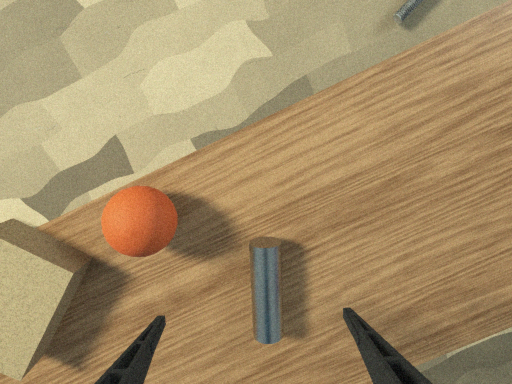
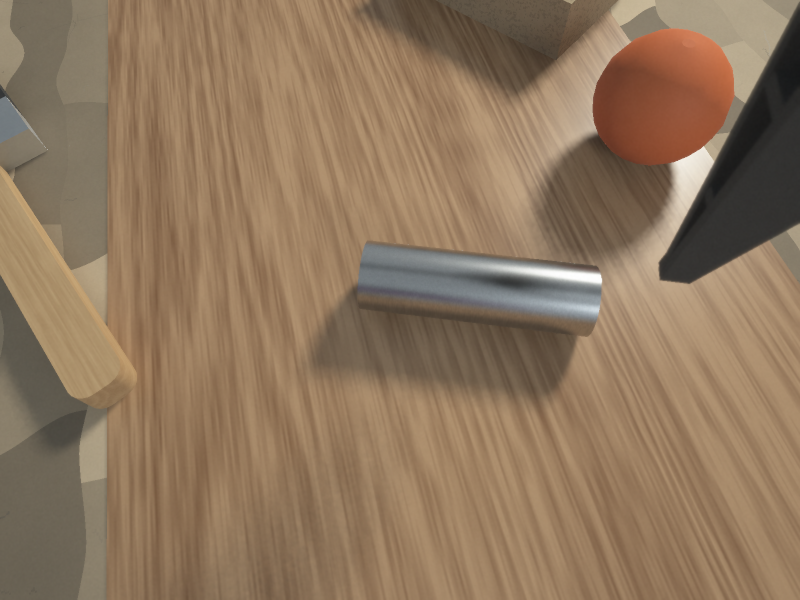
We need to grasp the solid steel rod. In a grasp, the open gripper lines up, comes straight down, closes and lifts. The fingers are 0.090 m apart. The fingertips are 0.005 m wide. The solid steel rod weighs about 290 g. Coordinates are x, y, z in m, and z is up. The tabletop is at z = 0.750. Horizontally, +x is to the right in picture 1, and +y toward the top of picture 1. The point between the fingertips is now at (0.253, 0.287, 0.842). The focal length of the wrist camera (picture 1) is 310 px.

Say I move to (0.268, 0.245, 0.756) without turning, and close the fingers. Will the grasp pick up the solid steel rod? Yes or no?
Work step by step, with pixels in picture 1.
Open fingertips: (214, 300) and (325, 295)
Their height above the table: 0.006 m
Way in: clear.
The fingers overlap it by 0.019 m from their tips.
Width at the pads: 0.024 m
Once gripped, the pads press on it head-on.
Weight: about 290 g
Center of mass: (266, 289), 0.011 m horizontally from the middle of where it's gripped
The pads can hold that.
Answer: Yes

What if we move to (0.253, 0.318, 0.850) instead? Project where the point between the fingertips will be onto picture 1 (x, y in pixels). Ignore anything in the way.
(254, 265)

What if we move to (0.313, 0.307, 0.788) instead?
(342, 239)

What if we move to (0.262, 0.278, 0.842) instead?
(270, 330)
